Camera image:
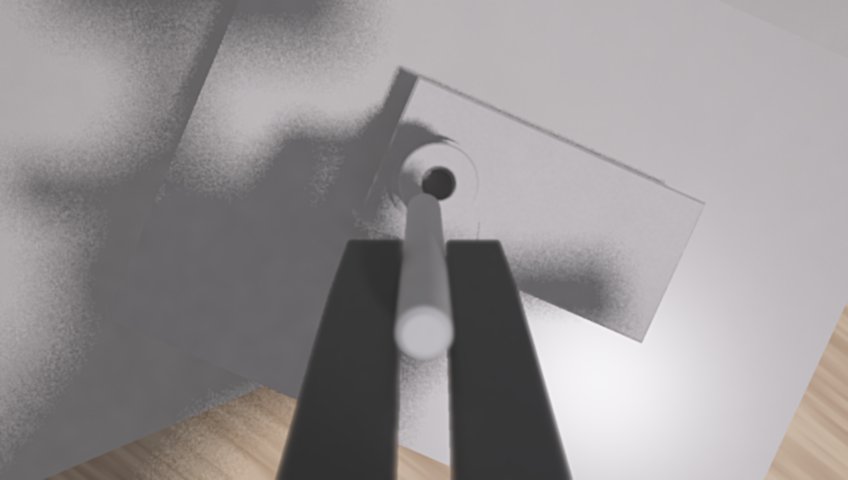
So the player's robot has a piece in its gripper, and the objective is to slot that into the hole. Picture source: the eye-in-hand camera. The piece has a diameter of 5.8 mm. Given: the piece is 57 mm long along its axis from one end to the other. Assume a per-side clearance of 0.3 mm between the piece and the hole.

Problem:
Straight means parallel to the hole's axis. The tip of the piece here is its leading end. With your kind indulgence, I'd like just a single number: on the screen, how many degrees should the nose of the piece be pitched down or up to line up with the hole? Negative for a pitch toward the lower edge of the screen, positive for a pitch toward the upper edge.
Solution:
-12°
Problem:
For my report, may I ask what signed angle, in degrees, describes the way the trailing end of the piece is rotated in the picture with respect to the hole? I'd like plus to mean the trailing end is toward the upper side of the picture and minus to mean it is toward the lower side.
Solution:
-12°
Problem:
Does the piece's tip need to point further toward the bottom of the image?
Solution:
Yes
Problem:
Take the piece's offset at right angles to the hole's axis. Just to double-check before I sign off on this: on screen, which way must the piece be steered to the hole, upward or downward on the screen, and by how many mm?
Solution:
Upward, 4.6 mm
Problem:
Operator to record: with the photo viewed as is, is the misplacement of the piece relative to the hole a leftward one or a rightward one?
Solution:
Leftward
